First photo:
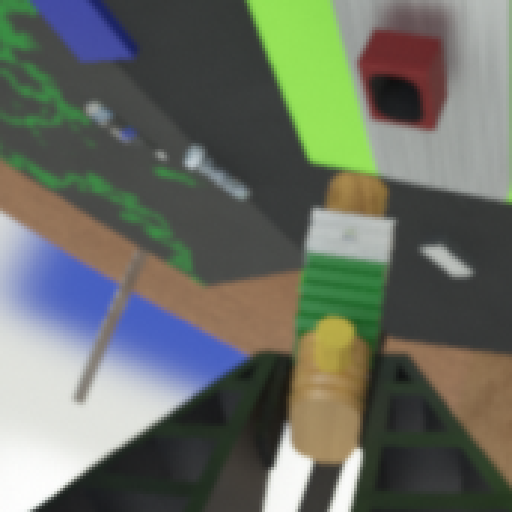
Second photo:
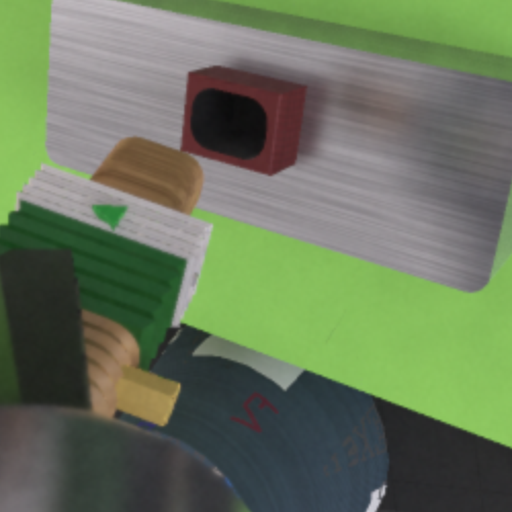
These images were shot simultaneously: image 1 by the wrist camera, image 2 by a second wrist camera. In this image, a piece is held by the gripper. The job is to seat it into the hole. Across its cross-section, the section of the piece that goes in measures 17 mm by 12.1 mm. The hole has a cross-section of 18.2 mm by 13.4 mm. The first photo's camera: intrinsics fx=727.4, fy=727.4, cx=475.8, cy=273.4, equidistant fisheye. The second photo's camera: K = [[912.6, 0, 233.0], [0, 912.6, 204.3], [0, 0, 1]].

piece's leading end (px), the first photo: (357,200)
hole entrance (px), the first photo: (396,99)
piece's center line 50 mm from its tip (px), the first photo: (327,402)
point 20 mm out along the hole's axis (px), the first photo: (369,165)
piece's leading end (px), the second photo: (158,171)
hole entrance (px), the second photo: (228,123)
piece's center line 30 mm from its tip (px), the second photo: (91,272)
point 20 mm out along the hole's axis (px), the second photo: (175,142)
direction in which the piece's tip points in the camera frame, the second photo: [0.27, -0.54, 0.80]
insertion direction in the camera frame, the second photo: [0.49, -0.25, 0.83]
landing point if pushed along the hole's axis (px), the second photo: (244,138)
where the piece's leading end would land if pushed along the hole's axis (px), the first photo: (402,89)
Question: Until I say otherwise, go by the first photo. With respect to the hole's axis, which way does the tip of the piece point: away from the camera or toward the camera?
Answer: away
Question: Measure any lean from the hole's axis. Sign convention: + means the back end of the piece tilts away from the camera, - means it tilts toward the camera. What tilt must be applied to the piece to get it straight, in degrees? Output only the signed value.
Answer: +19
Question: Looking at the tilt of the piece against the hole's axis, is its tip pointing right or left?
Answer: left
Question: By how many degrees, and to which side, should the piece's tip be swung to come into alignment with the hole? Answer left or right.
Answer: 9 degrees, right
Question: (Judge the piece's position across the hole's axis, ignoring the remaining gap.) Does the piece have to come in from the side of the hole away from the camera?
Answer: No
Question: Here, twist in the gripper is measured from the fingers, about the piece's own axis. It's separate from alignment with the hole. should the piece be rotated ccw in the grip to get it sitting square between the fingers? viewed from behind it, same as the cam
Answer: yes
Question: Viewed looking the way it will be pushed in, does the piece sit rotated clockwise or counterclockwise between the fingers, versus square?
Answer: clockwise
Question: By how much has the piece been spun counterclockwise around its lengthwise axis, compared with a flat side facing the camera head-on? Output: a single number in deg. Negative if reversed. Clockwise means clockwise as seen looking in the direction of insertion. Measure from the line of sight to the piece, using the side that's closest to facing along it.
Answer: +1
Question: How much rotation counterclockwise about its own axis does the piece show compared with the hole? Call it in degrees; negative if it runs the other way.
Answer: -12
